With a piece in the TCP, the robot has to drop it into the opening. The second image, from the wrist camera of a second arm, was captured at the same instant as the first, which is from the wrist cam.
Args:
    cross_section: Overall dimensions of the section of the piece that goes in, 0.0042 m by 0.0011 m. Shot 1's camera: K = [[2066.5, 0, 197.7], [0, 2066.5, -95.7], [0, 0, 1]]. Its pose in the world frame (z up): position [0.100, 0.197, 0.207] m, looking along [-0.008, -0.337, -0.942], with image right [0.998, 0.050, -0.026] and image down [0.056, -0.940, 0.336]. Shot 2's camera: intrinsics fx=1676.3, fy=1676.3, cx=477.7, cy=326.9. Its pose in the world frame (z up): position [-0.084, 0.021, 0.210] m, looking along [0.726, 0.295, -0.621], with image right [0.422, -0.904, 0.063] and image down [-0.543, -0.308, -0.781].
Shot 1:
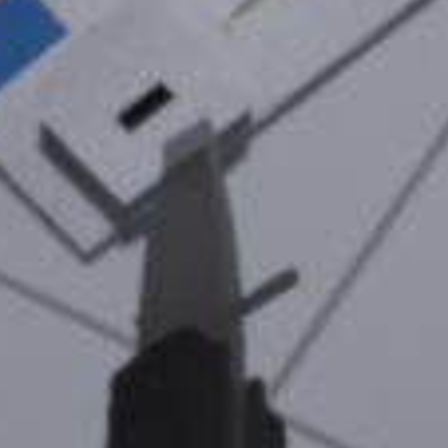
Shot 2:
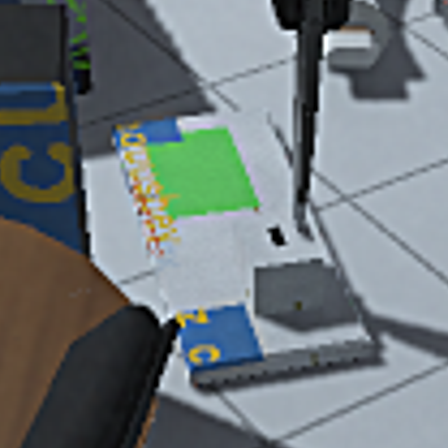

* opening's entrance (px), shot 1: (145,107)
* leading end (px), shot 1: (188,133)
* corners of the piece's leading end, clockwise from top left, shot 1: (162,143), (206,114), (214,124), (170,152)
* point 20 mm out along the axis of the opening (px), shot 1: (130,231)
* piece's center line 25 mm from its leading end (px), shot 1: (189,313)
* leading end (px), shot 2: (298,224)
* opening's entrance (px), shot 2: (277,236)
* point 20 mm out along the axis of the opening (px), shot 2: (275,123)
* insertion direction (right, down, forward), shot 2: [-0.06, 0.78, 0.62]
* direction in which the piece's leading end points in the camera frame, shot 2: [-0.12, 0.79, 0.61]
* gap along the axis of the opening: 0.8 mm
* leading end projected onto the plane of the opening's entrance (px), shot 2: (298,228)
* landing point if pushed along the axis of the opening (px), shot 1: (188,129)

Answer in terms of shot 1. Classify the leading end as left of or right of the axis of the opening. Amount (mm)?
right, 3.5 mm

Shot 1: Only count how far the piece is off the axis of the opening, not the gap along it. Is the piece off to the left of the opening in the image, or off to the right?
It's off to the right.

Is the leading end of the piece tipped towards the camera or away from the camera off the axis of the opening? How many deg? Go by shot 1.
towards, 2.3 degrees

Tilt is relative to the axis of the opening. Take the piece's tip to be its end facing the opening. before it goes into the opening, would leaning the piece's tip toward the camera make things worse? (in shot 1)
yes

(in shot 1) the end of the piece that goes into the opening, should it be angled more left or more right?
right

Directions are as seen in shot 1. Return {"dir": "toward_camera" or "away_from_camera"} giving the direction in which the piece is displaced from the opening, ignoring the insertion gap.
{"dir": "away_from_camera"}

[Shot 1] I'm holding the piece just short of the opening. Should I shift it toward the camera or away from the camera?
I should shift it toward the camera.

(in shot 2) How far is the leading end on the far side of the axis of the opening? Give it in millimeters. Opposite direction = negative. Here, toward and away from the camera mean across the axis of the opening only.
+2.2

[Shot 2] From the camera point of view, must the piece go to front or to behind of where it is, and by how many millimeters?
To front, 2.2 mm
